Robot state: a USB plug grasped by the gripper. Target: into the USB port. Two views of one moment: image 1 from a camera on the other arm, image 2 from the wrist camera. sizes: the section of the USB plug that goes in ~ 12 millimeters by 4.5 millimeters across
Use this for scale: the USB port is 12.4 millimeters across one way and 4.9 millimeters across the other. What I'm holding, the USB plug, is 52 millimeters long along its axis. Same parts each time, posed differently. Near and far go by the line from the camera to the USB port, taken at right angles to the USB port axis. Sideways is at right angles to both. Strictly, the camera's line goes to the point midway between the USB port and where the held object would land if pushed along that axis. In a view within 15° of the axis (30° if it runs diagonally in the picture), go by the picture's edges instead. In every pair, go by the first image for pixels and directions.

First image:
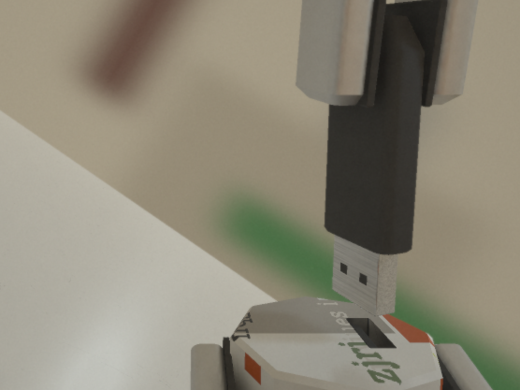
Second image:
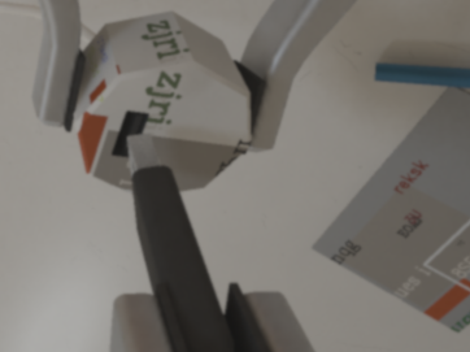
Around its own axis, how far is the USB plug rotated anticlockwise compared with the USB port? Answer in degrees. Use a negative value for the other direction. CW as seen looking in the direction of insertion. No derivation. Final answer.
19.6
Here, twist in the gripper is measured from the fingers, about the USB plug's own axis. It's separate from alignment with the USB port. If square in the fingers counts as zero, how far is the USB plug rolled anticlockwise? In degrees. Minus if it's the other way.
9.7
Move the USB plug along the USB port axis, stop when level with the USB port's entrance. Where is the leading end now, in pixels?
[360, 330]

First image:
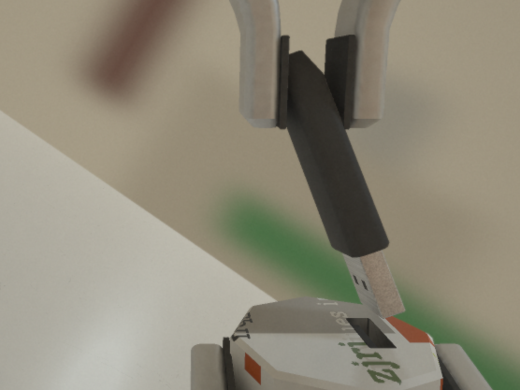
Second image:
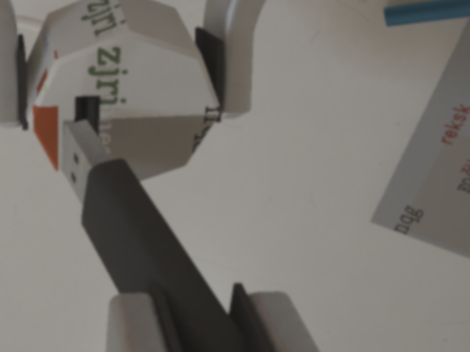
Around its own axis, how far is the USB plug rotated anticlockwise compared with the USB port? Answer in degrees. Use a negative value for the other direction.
-1.9
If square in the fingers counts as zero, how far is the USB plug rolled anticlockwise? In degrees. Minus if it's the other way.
-1.6
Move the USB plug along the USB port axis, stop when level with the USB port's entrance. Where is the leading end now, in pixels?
[381, 327]

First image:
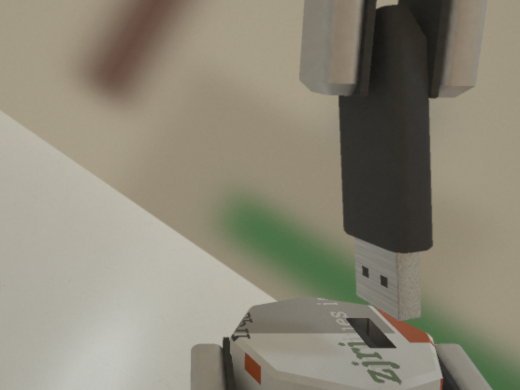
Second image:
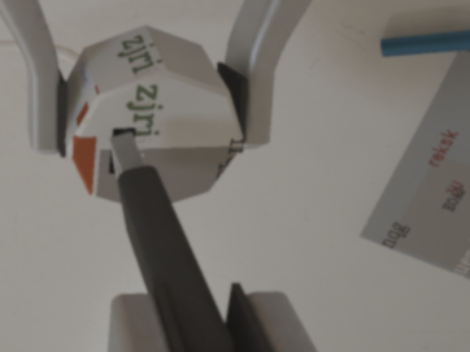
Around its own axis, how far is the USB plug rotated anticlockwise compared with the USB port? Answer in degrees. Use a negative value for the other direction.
12.6
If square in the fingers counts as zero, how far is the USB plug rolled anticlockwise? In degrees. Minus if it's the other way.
12.6
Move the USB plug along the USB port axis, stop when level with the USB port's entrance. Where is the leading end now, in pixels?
[385, 342]

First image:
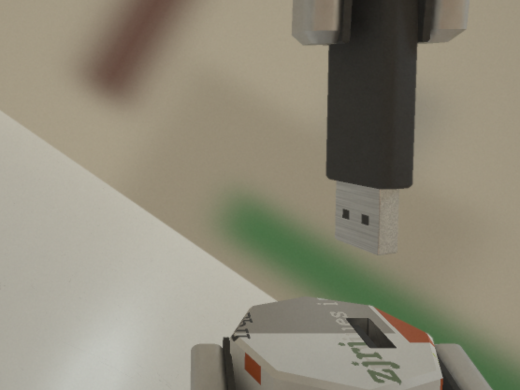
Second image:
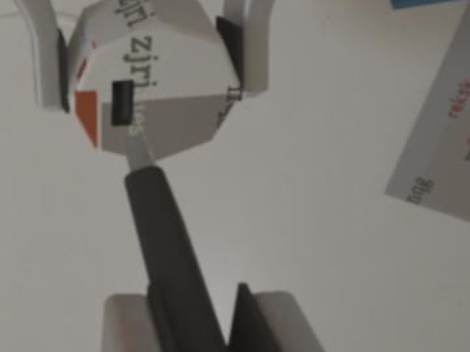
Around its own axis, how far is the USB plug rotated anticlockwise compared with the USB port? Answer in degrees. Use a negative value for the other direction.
19.0
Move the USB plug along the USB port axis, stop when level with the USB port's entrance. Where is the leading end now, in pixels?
[362, 328]

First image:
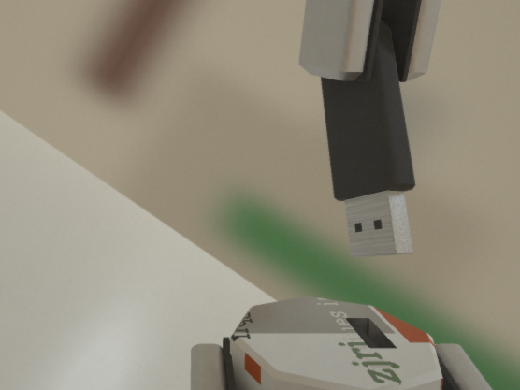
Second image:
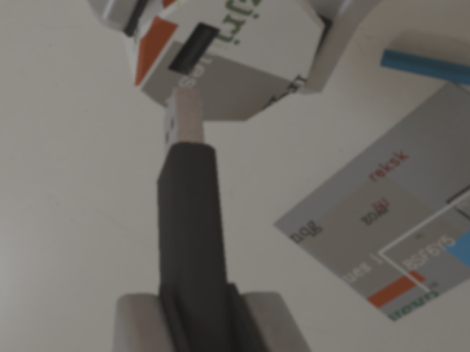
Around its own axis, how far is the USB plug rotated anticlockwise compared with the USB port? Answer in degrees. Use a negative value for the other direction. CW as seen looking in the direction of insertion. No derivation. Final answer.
21.7
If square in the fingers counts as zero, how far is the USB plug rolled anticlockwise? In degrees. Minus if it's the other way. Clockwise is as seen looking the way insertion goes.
1.5
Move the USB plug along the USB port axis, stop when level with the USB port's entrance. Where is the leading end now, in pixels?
[378, 322]
